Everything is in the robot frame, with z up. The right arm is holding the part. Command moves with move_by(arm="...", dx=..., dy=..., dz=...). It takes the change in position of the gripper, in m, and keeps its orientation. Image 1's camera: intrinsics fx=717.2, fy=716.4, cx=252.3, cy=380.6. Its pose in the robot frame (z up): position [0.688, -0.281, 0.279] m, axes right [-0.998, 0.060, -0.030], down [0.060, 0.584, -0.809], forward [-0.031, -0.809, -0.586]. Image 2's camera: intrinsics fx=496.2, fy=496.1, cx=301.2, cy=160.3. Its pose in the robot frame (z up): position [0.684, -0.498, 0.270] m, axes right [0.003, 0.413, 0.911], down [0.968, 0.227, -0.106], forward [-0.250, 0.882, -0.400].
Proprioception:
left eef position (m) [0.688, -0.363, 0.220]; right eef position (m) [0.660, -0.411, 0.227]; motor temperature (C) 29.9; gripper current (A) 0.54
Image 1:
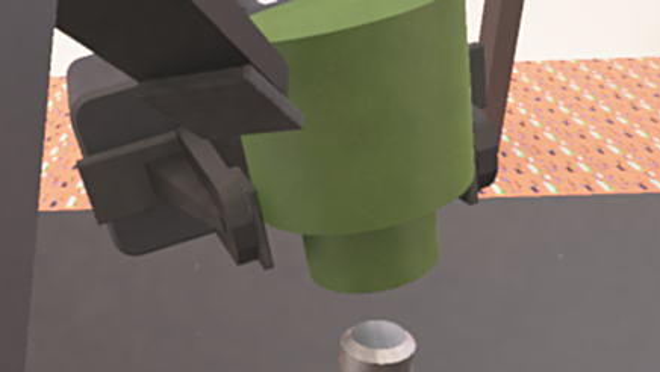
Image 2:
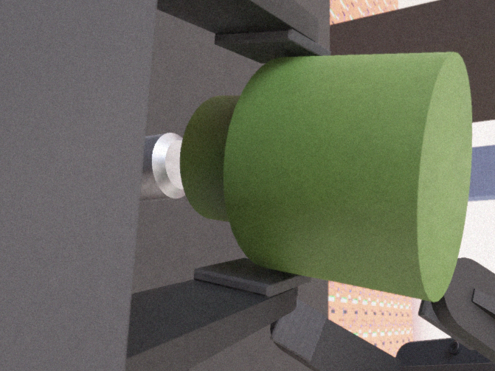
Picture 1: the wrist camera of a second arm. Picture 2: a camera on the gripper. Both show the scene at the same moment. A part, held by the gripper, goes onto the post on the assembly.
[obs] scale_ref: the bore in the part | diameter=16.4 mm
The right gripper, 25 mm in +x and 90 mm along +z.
move_by(arm="right", dx=0.025, dy=0.000, dz=0.090)
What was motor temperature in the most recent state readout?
29.9 C
